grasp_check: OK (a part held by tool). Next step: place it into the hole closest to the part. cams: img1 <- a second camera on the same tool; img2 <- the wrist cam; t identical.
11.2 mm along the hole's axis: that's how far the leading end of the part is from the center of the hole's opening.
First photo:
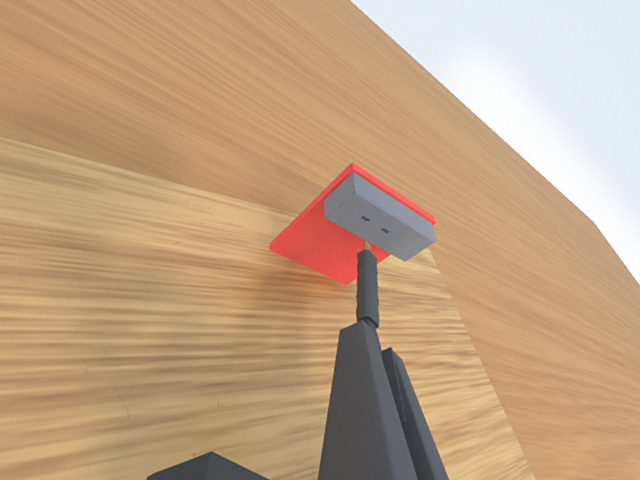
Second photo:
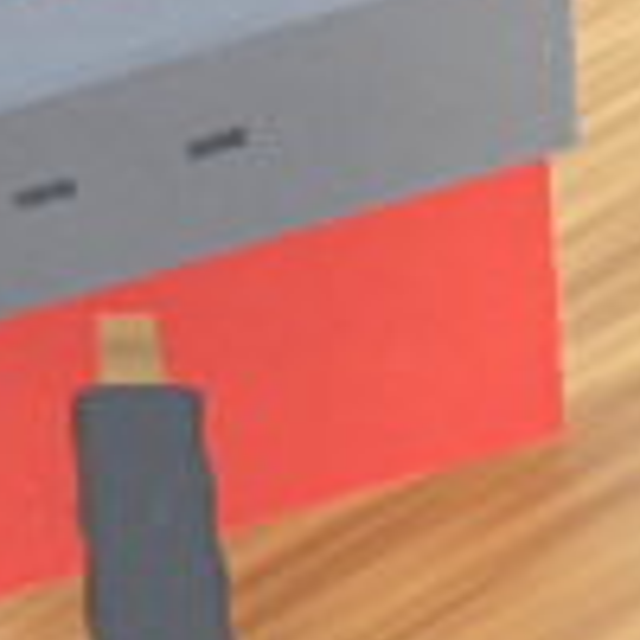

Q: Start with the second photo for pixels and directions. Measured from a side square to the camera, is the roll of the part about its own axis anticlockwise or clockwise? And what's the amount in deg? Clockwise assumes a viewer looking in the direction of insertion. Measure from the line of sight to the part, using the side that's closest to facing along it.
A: Unclear from this view: probably between 24° clockwise and 10° anticlockwise. I'd look again from closer, or from another side.

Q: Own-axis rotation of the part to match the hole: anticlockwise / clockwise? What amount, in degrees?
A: Unclear from this view: probably between 7° clockwise and 22° anticlockwise. I'd look again from closer, or from another side.

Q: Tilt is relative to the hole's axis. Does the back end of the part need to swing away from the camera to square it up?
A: Yes

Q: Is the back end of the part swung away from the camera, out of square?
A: No

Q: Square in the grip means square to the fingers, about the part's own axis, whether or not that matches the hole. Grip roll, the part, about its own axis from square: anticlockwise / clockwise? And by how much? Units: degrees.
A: Unclear from this view: probably between 17° clockwise and 12° anticlockwise. A closer look or another angle would help.

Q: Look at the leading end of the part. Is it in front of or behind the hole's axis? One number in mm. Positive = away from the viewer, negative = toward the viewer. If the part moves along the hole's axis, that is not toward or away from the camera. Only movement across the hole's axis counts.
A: 3.3

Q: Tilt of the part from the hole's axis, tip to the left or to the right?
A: Right
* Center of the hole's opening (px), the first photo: x=365, y=219
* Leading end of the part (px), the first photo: x=367, y=243
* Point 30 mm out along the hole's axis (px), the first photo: x=371, y=270
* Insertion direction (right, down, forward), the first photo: [-0.01, -0.75, 0.67]
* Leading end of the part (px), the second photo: x=124, y=318
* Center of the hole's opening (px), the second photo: x=45, y=194
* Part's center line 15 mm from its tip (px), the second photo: x=142, y=476
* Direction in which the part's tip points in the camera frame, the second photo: [0.00, -0.69, 0.72]
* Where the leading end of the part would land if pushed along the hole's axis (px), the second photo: x=89, y=215
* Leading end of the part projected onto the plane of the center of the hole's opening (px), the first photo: x=364, y=225

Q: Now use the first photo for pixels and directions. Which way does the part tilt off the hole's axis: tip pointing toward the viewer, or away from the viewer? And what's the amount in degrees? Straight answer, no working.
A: Away, 8°
